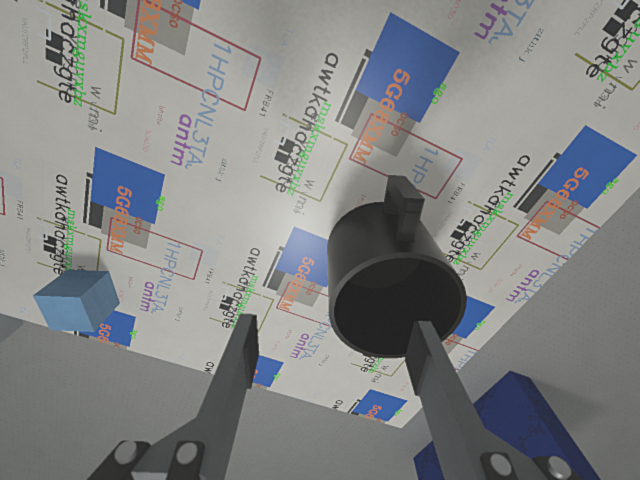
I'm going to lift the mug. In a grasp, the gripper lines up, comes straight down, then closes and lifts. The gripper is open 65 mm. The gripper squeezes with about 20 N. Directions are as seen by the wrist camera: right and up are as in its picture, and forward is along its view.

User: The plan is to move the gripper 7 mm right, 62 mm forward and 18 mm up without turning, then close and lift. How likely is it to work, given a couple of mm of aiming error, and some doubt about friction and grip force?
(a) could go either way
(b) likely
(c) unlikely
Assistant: b

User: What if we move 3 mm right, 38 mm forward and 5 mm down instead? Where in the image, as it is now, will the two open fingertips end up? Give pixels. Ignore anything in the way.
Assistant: [278, 322] and [394, 327]

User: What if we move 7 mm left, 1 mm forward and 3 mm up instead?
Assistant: [242, 327] and [392, 333]

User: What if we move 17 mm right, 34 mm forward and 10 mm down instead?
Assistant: [302, 332] and [420, 337]

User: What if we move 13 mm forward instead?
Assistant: [264, 325] and [400, 331]

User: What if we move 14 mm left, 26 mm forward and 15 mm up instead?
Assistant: [241, 289] and [366, 295]

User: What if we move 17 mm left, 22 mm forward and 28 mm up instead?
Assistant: [233, 265] and [363, 271]

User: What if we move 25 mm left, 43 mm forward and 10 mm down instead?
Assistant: [230, 328] and [343, 333]

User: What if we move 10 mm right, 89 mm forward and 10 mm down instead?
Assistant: [297, 310] and [386, 314]
